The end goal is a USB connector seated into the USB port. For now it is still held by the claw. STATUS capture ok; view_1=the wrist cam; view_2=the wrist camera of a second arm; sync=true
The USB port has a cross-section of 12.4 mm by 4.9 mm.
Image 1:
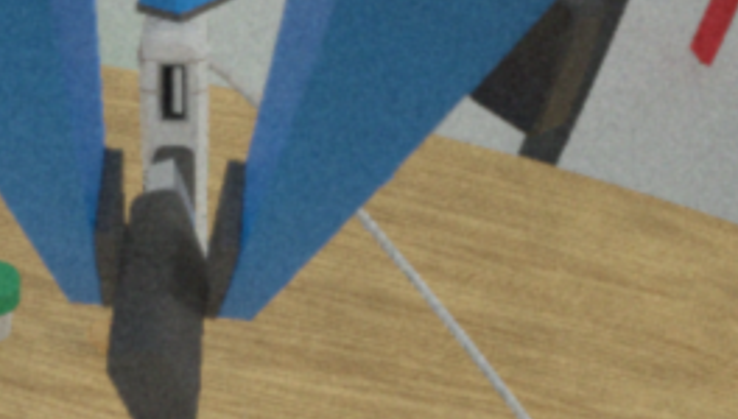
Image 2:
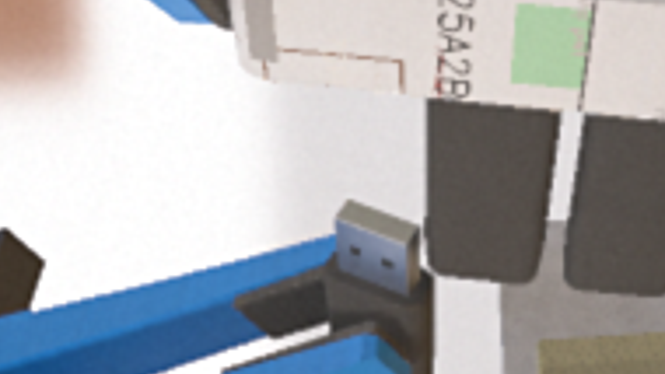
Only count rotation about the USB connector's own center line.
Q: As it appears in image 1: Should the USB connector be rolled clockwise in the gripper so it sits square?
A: Yes

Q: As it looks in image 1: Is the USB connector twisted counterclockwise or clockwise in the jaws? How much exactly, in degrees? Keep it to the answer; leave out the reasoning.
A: Counterclockwise, 24 deg

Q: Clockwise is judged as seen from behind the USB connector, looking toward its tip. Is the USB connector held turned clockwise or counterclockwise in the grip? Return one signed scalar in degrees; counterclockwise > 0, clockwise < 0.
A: +24
